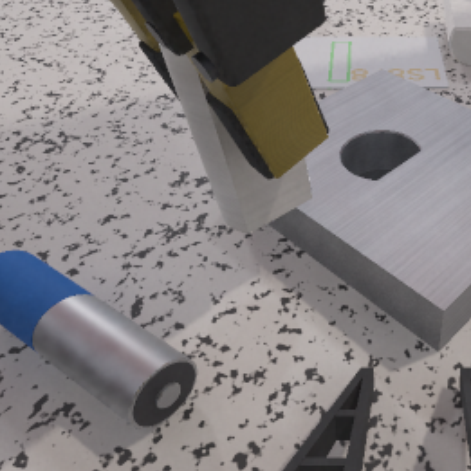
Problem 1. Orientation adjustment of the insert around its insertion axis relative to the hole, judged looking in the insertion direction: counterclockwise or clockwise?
counterclockwise
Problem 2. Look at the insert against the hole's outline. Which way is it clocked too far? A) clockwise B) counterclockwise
A
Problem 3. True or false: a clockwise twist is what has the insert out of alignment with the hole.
True
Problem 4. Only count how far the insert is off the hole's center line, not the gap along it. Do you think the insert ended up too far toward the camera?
Yes
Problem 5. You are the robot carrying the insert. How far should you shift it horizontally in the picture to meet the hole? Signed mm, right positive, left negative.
+36.2 mm
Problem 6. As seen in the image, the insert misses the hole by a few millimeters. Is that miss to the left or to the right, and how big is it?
To the left, 36.2 mm
